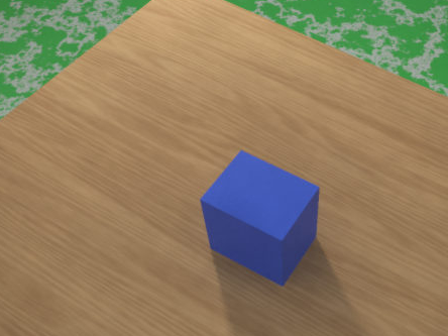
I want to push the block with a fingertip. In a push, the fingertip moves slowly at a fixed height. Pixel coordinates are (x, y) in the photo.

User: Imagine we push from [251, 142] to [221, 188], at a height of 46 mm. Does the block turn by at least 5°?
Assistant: Yes
